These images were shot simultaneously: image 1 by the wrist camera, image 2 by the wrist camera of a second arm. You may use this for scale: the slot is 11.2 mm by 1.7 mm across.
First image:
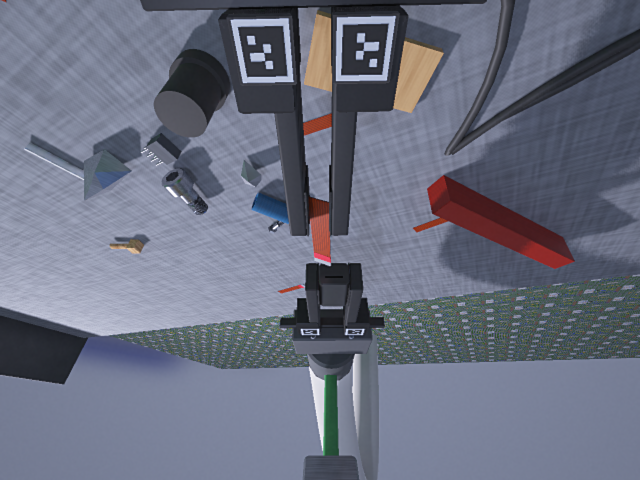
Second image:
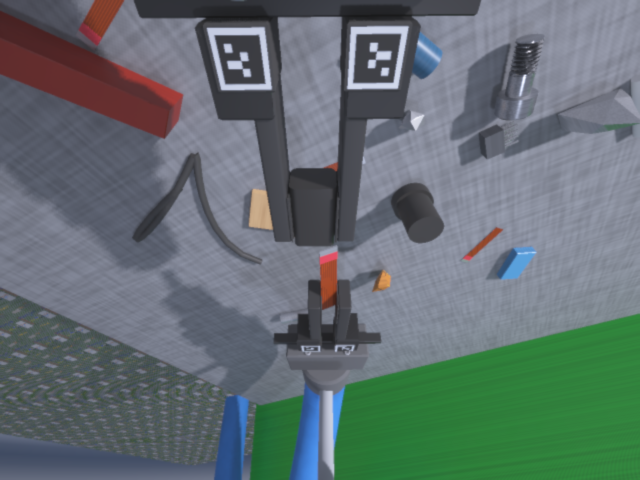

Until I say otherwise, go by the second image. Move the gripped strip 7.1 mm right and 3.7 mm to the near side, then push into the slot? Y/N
No. That move goes the wrong way. Roll the gripped strip 23 degrees counterclockwise, as seen from its back end. Move the gripped strip 7.1 mm left and 3.7 mm to the near side. Then push it straight in.
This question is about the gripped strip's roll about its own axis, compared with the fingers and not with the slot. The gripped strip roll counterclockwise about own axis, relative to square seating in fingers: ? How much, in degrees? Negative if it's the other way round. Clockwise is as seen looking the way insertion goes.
-23
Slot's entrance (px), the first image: (334, 276)
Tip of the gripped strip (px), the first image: (322, 262)
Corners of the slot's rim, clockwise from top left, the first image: (325, 275), (342, 275), (342, 277), (325, 277)
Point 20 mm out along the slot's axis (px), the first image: (334, 259)
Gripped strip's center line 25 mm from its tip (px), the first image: (321, 239)
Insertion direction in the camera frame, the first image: [0.02, 0.59, 0.81]
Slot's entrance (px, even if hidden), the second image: (314, 239)
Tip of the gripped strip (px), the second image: (328, 248)
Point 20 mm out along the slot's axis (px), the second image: (315, 264)
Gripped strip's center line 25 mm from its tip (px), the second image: (328, 277)
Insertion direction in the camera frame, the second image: [-0.01, -0.70, -0.71]
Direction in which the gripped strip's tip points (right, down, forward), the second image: [-0.03, -0.72, -0.69]
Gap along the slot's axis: 10.9 mm
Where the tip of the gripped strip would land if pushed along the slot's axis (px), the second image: (328, 234)
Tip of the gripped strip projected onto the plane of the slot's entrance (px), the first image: (323, 271)
